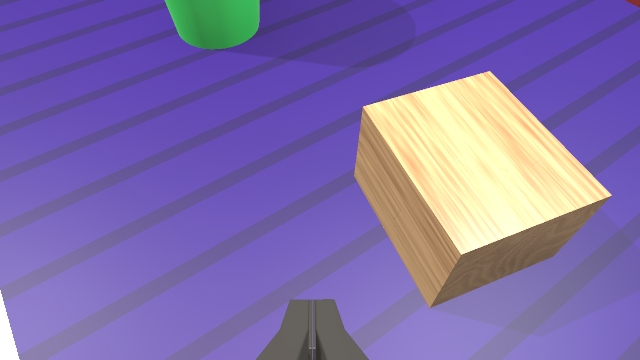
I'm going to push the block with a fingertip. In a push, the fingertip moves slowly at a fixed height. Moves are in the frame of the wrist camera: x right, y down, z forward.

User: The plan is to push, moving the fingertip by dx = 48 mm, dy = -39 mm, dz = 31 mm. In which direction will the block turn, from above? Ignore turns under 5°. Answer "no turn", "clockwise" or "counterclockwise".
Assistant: no turn

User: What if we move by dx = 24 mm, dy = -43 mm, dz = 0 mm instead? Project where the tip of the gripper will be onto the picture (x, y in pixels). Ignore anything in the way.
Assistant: (389, 185)

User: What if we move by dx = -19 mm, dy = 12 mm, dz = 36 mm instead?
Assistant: (267, 322)

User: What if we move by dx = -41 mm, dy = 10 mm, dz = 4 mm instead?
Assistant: (185, 348)

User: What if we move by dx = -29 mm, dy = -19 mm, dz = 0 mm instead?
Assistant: (219, 259)

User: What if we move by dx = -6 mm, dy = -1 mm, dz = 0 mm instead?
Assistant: (292, 318)

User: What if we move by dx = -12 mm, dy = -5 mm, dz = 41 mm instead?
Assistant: (284, 276)
